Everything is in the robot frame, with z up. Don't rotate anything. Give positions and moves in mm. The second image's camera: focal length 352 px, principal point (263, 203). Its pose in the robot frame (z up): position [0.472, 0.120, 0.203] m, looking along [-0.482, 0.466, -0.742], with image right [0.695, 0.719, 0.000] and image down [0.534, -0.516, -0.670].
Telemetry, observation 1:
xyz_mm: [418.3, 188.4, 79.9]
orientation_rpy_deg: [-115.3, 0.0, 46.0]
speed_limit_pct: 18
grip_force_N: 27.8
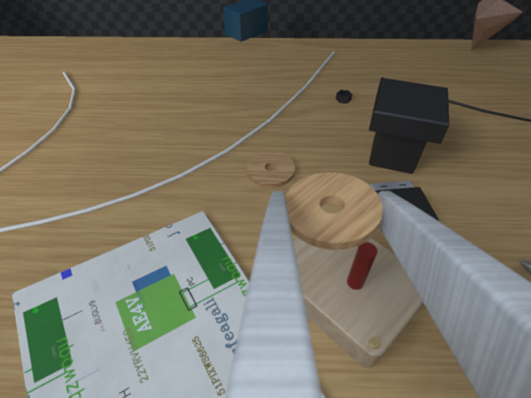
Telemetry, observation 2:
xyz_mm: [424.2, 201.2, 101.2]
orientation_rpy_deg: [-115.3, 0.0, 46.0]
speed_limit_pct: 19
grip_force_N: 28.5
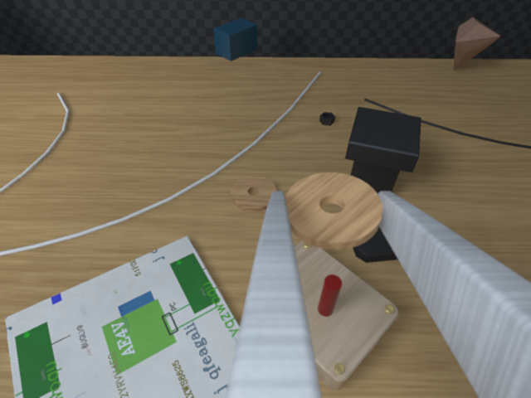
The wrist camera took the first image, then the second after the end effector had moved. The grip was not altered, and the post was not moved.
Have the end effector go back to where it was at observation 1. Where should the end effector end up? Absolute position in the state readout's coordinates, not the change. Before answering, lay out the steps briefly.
Now at [424.2, 201.2, 101.2]
Move by [-5.9, -12.8, -21.3]
x: 424.2 - 5.9 = 418.3
y: 201.2 - 12.8 = 188.4
z: 101.2 - 21.3 = 79.9
So: [418.3, 188.4, 79.9]
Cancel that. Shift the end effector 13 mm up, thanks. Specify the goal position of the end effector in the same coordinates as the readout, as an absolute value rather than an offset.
[424.2, 201.2, 114.2]
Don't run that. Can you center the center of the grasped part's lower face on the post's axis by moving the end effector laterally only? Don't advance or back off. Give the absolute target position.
[430.1, 207.2, 101.2]
